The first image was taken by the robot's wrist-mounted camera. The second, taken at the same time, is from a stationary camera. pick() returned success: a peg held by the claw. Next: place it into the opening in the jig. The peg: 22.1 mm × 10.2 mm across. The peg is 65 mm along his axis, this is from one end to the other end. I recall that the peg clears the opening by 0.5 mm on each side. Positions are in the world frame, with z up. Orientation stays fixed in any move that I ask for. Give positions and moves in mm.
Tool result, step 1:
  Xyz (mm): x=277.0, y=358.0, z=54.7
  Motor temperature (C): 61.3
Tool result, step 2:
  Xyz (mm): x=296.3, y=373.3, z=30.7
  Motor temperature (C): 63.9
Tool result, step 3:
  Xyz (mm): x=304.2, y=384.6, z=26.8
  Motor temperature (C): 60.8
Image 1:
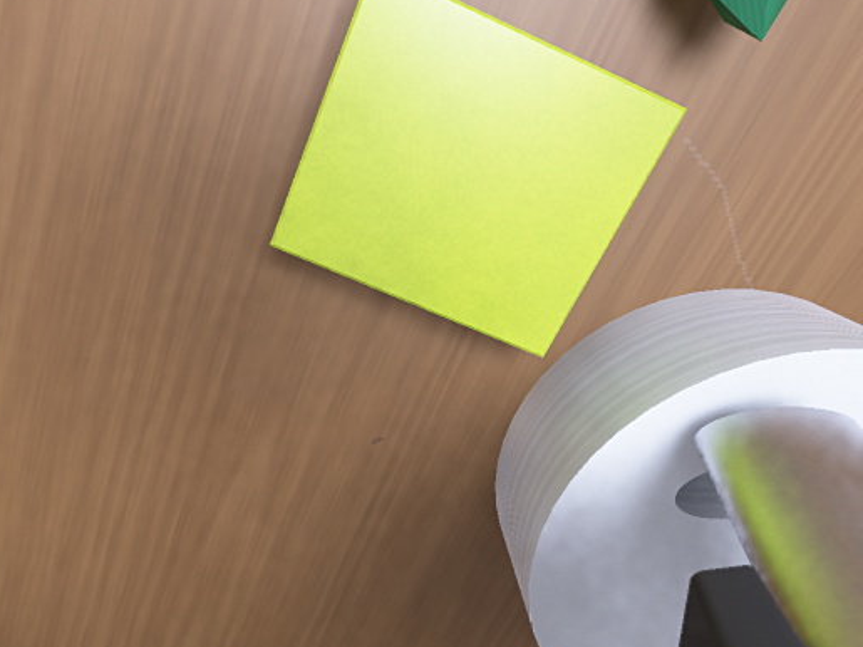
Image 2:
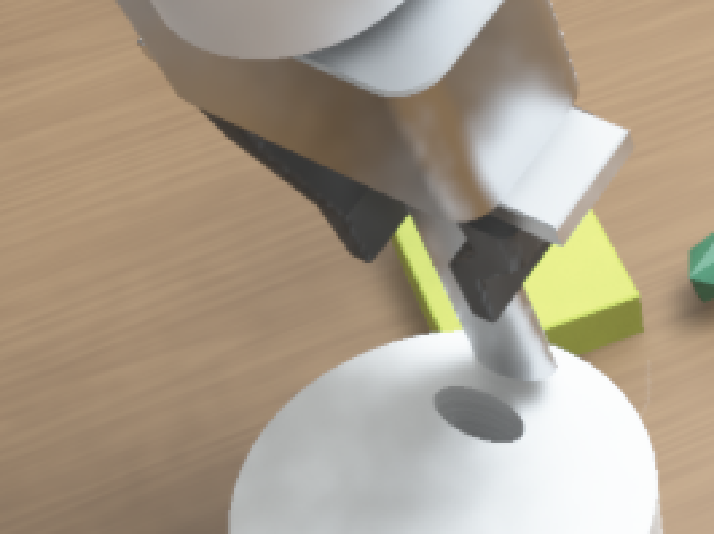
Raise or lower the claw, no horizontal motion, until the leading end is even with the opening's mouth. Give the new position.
x=304.2, y=384.6, z=21.4
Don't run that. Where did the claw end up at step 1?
x=277.0, y=358.0, z=54.7
